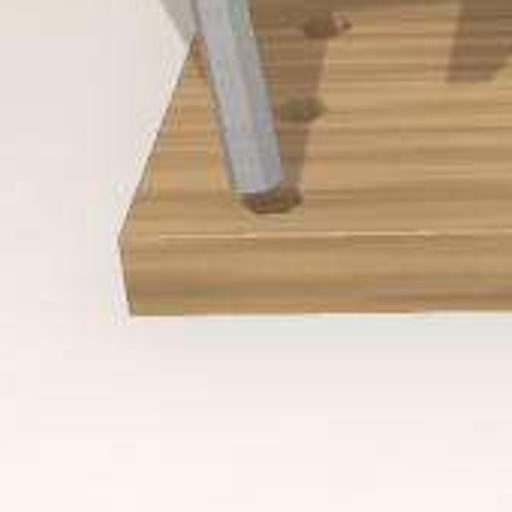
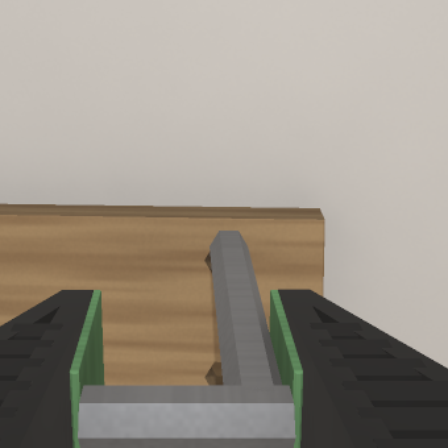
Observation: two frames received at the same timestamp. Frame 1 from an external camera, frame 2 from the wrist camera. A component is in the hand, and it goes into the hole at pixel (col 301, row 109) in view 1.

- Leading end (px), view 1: (257, 185)
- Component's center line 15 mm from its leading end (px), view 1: (235, 81)
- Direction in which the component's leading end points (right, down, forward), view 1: [0.17, 0.92, 0.36]
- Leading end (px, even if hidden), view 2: (228, 245)
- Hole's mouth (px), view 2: (224, 378)
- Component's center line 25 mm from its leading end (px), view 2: (237, 298)
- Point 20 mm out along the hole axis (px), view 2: (219, 425)
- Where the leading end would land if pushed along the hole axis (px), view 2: (229, 239)
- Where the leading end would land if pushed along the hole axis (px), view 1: (261, 218)
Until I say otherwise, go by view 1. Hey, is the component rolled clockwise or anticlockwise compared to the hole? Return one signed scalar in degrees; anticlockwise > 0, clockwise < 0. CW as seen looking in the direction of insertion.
-0.3
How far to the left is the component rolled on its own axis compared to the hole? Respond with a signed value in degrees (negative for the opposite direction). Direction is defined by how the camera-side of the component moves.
0.3
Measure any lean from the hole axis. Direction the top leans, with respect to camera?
Away from the camera.
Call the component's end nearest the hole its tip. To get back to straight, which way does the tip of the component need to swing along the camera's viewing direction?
Away from the camera
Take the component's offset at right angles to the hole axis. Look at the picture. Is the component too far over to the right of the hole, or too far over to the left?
left
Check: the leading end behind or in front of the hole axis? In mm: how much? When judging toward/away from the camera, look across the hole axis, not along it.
29 mm in front
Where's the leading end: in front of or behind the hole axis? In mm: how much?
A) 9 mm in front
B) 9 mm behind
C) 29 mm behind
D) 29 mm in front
D
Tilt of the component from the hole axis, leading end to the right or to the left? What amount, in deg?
4.2° right
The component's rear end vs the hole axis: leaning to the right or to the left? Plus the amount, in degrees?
4.2° left
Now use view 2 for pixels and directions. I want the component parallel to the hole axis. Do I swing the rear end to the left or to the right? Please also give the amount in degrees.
6.2° left
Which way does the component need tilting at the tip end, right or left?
Right
